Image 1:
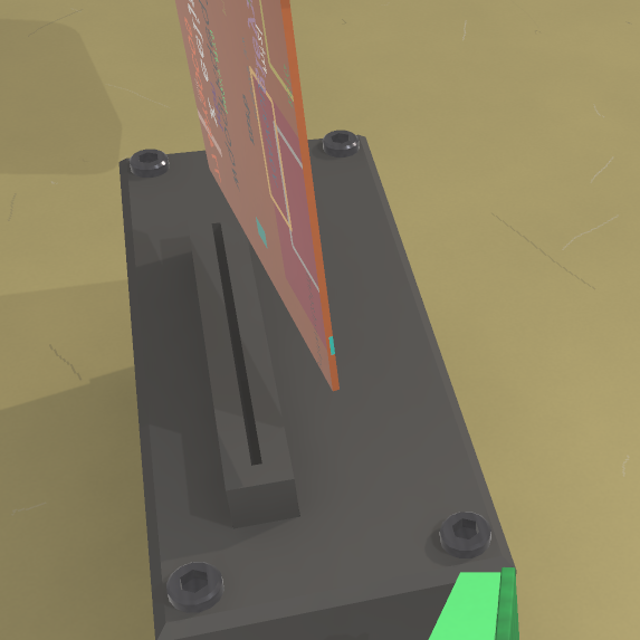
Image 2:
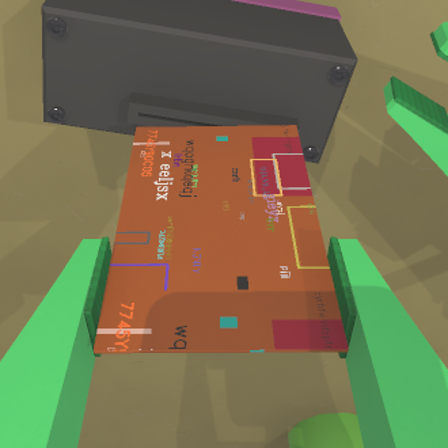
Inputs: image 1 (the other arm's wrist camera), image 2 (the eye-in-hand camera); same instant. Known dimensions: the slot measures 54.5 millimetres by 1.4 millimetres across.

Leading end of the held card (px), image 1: (268, 269)
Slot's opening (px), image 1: (234, 330)
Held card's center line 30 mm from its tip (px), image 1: (234, 72)
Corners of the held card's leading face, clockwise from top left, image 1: (212, 174), (217, 172), (335, 383), (329, 385)
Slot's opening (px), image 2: (213, 126)
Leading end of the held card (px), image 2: (216, 126)
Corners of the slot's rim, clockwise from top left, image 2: (141, 113), (285, 135), (284, 138), (140, 116)
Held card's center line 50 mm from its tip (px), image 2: (218, 231)
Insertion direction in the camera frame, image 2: [0.02, -0.61, 0.79]
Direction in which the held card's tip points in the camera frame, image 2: [0.01, -0.63, 0.78]
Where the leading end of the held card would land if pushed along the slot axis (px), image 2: (216, 111)
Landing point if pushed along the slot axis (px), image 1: (276, 324)
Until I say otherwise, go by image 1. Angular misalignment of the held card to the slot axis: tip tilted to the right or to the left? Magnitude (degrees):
Right, 1°
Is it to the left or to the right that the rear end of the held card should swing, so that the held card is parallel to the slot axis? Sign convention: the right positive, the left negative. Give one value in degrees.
1
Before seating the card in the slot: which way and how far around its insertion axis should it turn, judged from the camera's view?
clockwise 11°
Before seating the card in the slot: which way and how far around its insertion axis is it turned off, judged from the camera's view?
counterclockwise 11°
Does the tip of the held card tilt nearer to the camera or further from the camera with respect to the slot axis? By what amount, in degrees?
Further, 1°
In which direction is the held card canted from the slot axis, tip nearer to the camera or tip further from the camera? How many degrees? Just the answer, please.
Further, 1°
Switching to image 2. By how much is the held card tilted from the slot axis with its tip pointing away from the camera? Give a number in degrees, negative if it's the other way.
-1
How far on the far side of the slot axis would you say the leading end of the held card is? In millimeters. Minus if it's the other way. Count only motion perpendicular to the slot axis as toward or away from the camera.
-6
